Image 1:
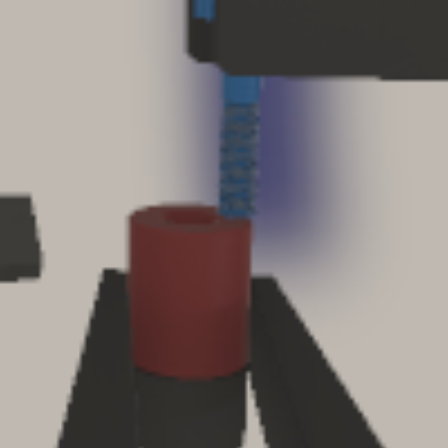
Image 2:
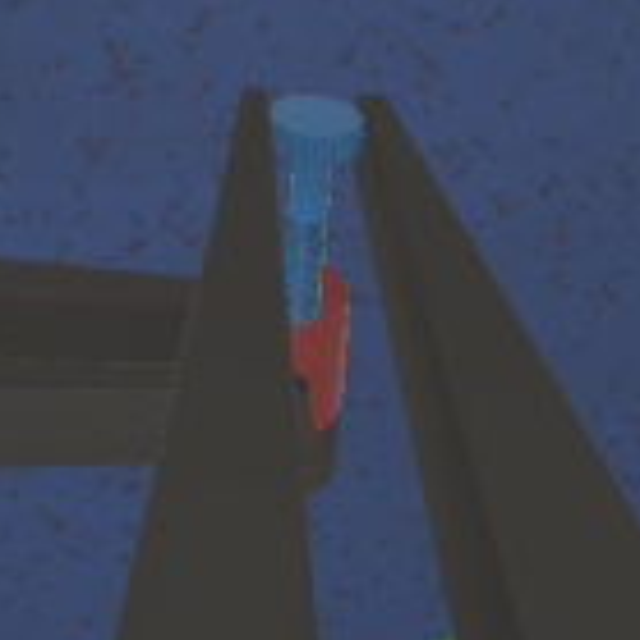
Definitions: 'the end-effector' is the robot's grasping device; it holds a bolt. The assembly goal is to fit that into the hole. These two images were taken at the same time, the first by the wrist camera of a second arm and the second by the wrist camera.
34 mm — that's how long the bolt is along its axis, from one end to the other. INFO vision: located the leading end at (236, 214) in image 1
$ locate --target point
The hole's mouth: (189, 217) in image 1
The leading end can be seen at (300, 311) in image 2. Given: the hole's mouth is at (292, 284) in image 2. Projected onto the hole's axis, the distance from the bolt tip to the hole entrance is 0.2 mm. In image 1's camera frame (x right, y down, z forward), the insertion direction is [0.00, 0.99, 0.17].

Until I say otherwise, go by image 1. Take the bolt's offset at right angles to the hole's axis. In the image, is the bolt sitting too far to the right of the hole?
Yes

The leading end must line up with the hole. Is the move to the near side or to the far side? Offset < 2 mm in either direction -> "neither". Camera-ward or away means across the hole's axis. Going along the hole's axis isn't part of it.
near side

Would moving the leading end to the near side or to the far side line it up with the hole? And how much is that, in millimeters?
2.7 mm to the near side

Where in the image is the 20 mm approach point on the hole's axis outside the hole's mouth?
(193, 85)

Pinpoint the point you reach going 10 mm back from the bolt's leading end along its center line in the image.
(238, 149)

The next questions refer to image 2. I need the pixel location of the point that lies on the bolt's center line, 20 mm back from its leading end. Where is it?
(308, 199)

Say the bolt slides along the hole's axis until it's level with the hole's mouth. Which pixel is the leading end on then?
(300, 312)

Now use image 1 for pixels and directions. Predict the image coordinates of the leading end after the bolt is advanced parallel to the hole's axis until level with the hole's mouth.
(236, 215)
